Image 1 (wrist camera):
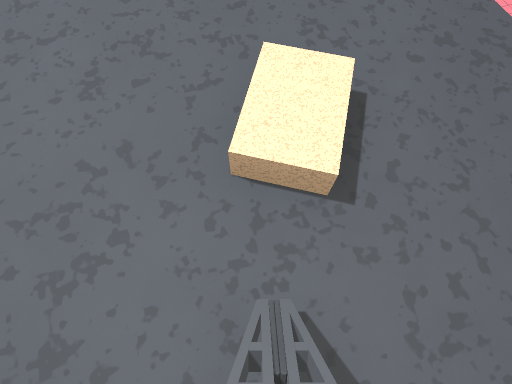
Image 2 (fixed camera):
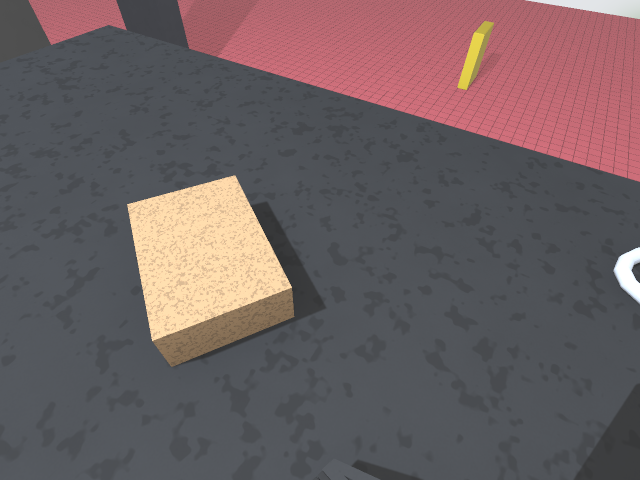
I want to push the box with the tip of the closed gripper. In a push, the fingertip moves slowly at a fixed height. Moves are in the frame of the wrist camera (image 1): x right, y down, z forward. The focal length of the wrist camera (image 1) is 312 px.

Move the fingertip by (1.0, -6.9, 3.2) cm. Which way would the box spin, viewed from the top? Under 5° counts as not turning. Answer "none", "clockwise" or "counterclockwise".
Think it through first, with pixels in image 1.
The push goes from (273, 307) to (289, 157).
In image 1, it goes mostly up.
The center of mass is at (294, 115).
The push's line passes through the center of mass.
Pushing up, through the center of mass, slides it with almost no turn.
Answer: none
